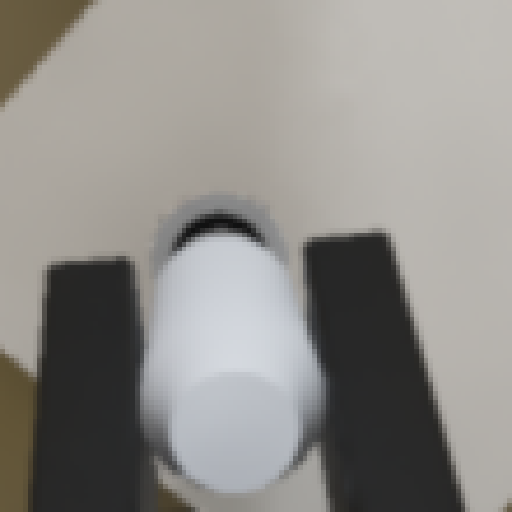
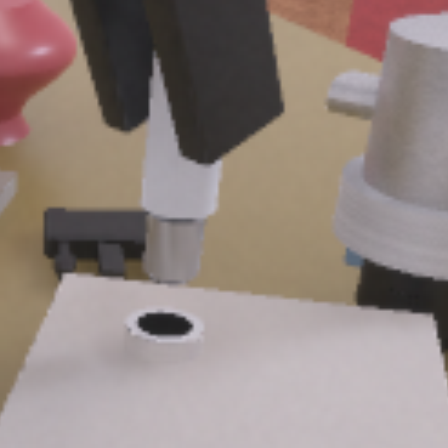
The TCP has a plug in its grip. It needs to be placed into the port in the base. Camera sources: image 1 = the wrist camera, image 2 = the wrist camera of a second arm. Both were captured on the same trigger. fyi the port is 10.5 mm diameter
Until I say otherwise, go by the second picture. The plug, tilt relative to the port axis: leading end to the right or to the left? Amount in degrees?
0°
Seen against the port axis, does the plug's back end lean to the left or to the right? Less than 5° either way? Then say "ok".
ok
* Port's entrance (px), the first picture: (219, 260)
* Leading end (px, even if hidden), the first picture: (221, 278)
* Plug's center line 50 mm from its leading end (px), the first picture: (233, 414)
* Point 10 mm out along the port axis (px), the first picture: (221, 278)
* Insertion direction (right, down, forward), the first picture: [0.00, 0.05, 1.00]
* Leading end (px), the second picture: (170, 277)
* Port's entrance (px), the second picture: (164, 324)
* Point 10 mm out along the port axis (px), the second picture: (170, 276)
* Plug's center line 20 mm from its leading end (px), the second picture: (181, 173)
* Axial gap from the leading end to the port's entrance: 10 mm
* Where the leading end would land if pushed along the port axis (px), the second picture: (165, 324)
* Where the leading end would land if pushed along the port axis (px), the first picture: (219, 260)
